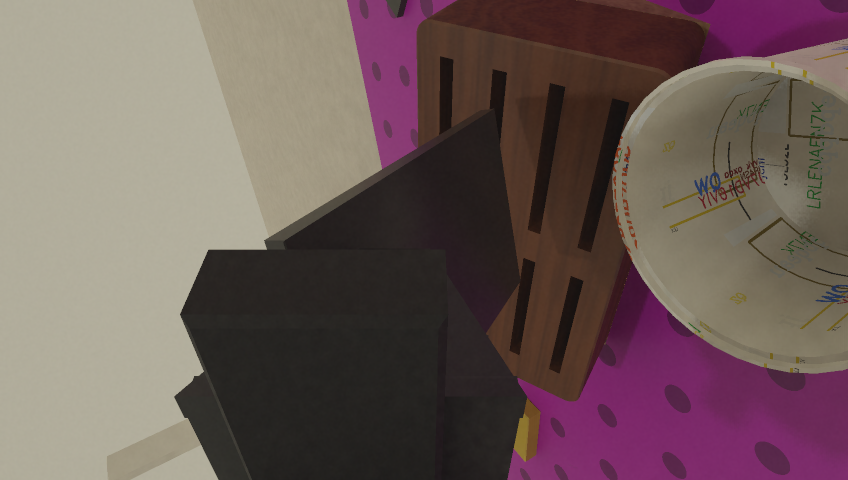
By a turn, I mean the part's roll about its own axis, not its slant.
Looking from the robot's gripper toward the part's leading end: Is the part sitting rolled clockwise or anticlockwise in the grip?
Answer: Anticlockwise
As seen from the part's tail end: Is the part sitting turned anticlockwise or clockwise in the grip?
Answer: Anticlockwise
